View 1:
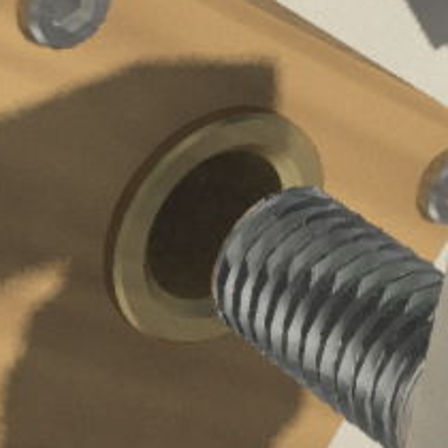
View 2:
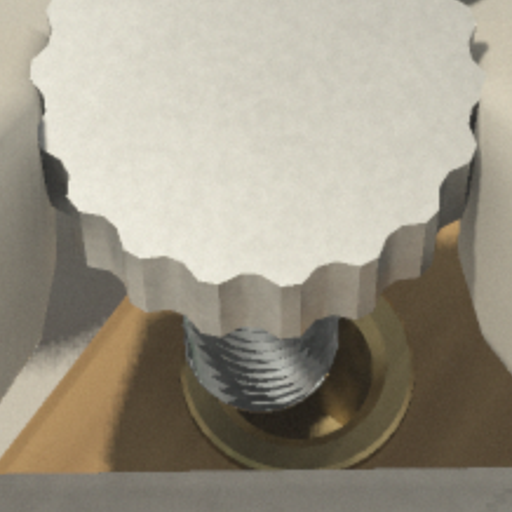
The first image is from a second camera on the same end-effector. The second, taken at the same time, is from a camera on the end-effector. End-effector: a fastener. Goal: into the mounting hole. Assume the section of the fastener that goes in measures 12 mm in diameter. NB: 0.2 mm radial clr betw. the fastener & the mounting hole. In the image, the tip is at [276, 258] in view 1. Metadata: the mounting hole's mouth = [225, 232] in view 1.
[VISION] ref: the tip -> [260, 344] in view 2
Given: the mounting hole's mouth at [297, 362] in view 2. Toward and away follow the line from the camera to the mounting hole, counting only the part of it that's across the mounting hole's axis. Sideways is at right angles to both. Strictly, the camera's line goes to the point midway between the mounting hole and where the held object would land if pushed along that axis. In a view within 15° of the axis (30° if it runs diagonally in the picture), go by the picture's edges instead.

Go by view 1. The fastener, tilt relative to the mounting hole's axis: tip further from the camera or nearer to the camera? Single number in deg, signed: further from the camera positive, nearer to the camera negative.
+1

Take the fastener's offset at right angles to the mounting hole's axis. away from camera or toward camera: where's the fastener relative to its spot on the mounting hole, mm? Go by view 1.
toward camera, 4 mm

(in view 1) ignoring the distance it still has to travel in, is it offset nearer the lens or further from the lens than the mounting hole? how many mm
nearer the lens, 4 mm

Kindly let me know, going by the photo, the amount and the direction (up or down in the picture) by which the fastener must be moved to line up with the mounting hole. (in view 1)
Down, 1 mm

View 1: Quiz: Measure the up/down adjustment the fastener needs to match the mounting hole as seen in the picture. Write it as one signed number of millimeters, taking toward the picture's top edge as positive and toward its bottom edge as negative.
-1 mm

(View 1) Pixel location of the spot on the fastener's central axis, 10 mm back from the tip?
[362, 321]

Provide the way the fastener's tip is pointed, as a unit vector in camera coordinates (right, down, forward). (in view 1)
[-0.68, -0.36, 0.63]

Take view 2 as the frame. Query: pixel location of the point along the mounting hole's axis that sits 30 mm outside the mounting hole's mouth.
[305, 200]

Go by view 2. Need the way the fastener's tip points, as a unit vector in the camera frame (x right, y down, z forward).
[0.02, 0.49, 0.87]

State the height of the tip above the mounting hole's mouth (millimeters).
9

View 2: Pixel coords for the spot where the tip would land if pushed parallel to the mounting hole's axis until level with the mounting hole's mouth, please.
[260, 387]

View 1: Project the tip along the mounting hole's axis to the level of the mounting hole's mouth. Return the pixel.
[202, 204]
